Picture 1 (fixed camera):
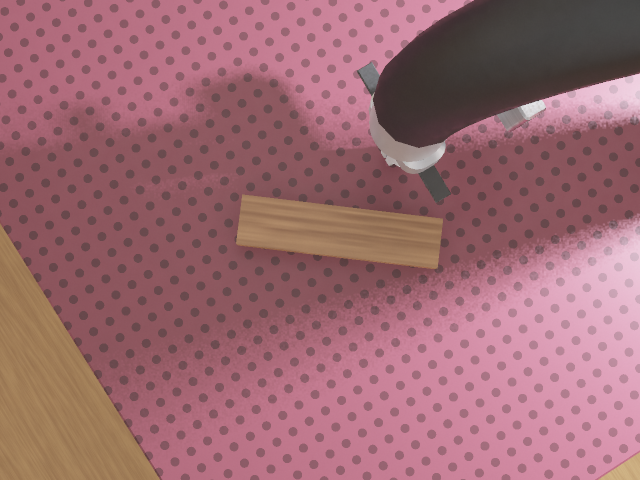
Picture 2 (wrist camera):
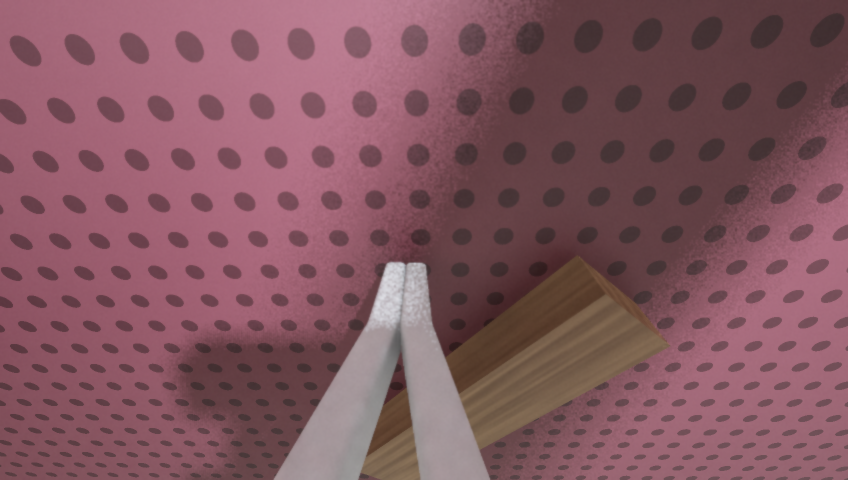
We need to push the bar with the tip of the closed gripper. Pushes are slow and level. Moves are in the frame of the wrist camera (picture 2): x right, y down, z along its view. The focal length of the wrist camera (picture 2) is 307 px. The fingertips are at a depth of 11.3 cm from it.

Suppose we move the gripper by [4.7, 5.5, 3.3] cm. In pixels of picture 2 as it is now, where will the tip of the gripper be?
[509, 387]

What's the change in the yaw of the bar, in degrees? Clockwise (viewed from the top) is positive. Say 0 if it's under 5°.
24
